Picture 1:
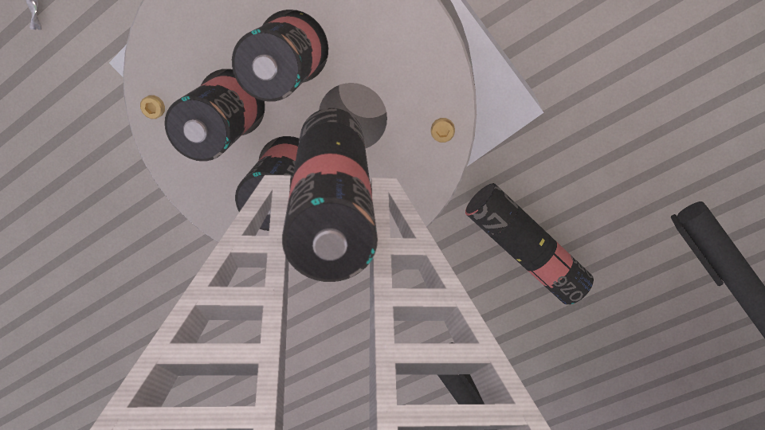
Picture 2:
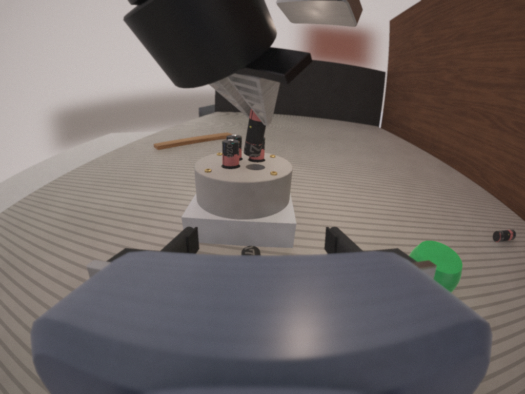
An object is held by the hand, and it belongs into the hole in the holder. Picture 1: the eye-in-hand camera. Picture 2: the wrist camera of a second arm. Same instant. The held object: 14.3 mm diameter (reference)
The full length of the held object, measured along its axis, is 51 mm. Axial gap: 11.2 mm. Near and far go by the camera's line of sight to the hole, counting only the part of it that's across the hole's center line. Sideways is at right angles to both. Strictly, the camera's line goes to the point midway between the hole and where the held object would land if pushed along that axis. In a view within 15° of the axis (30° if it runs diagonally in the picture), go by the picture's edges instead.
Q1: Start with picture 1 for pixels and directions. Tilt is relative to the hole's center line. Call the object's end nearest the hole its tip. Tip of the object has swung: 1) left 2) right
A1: 1

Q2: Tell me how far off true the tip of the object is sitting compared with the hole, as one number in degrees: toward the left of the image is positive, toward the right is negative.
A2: 8.8°

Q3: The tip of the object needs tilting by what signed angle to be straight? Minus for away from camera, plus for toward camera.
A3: +5.4°

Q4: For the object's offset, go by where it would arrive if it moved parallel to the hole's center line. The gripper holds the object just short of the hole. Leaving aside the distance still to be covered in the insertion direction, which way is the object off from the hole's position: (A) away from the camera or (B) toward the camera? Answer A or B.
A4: A

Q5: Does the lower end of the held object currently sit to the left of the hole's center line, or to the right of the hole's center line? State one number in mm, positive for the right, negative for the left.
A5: -1.7
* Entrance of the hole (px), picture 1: x=352, y=117
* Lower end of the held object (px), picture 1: x=332, y=138
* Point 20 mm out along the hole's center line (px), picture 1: x=338, y=144
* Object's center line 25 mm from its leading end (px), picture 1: x=331, y=179
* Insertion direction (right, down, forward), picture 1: [0.11, -0.43, 0.90]
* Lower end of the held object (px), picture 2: x=251, y=153
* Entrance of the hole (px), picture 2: x=255, y=167
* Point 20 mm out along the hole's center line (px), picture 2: x=256, y=144
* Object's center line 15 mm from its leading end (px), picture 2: x=254, y=137
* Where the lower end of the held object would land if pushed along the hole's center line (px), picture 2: x=251, y=166
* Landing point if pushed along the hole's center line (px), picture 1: x=340, y=123
